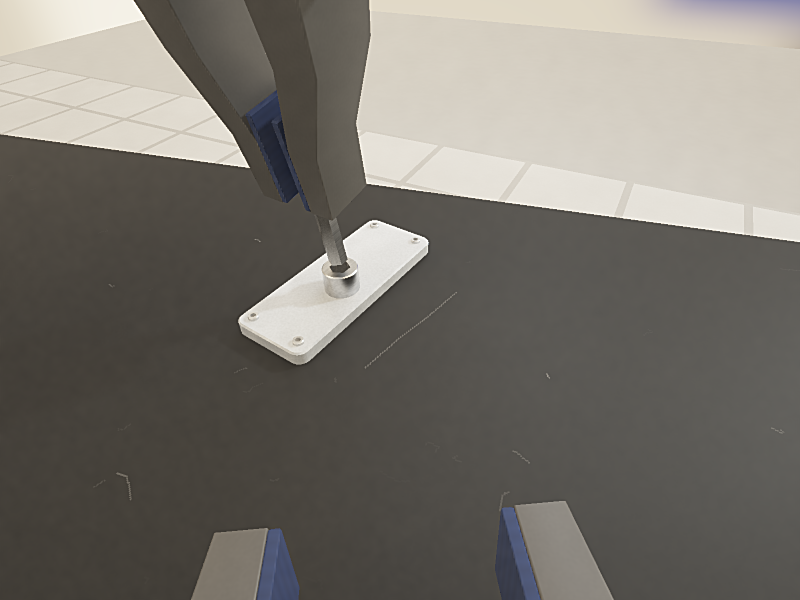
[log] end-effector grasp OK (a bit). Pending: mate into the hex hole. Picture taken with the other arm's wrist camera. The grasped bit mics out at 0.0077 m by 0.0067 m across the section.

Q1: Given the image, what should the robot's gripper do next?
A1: Tilt the bit's top 8° right and 3° toward the camera, pivoting on its leading end. Then push it straight in.
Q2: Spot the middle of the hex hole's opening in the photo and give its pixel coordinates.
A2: (339, 266)
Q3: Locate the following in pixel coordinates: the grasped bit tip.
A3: (338, 261)
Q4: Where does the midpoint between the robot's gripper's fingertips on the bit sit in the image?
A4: (314, 190)
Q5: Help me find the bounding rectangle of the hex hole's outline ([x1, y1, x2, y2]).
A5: [329, 261, 350, 272]
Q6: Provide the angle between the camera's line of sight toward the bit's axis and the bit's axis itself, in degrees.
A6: 57°
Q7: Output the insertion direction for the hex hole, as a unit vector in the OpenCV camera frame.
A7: [0.02, 0.75, 0.66]
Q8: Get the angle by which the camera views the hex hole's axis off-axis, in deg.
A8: 53°
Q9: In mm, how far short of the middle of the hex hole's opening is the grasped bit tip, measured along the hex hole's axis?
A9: 3.0 mm
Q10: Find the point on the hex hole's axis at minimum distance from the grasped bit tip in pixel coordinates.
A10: (339, 260)
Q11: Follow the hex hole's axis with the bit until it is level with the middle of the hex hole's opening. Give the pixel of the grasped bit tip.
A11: (339, 267)
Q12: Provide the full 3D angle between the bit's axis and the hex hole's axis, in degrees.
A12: 8°
